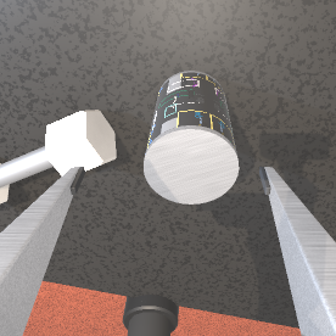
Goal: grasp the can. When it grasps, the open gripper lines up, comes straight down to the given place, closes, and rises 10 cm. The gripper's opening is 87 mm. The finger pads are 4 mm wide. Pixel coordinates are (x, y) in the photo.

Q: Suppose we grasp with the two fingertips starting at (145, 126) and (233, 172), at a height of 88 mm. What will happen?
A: It's held firmly, and lifts cleanly.
